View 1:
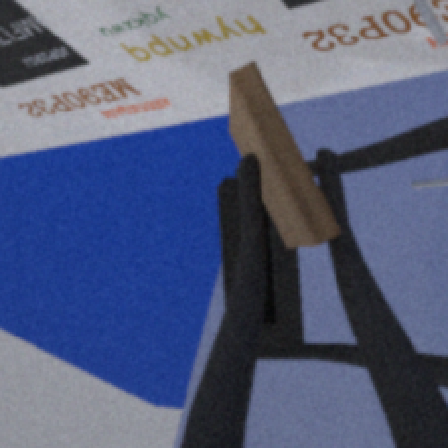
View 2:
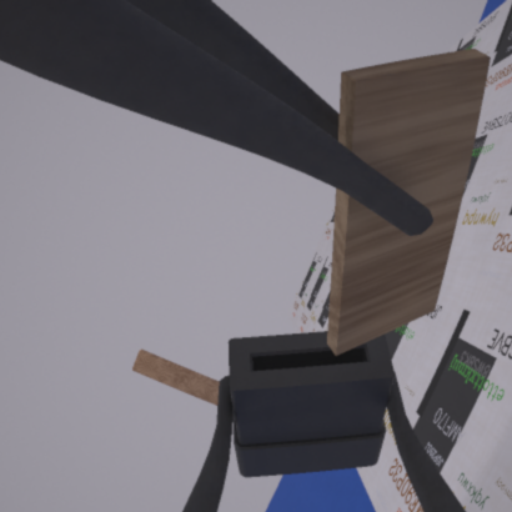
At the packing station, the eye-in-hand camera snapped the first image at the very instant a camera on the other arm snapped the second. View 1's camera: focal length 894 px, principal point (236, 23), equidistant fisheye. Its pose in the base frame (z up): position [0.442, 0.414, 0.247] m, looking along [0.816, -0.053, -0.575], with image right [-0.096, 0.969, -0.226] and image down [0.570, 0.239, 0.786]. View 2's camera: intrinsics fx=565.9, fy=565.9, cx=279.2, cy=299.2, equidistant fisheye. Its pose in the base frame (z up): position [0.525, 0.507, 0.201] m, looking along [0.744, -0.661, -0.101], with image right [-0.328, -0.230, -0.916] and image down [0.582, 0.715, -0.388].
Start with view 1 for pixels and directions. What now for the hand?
Roll the held panel 23° clockwise, as seen from its rear end. Move the held panel 17 mm down in the image. Then guide it straight in.
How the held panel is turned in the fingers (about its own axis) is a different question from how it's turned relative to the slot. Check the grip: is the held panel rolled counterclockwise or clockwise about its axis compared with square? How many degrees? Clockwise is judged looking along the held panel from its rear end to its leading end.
23° counterclockwise
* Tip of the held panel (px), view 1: (266, 185)
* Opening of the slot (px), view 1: (263, 262)
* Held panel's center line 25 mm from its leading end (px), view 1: (272, 175)
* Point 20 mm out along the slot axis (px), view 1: (266, 263)
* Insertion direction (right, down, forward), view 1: [-0.01, 0.25, 0.97]
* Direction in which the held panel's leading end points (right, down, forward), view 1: [-0.01, 0.25, 0.97]
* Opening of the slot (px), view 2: (309, 357)
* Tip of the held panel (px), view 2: (382, 327)
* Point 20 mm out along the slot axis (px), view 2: (311, 303)
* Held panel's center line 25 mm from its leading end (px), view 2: (396, 248)
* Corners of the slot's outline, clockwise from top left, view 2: (252, 355), (364, 346), (367, 359), (253, 369)
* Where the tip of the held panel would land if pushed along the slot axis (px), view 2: (377, 356)
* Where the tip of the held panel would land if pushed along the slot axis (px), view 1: (264, 188)
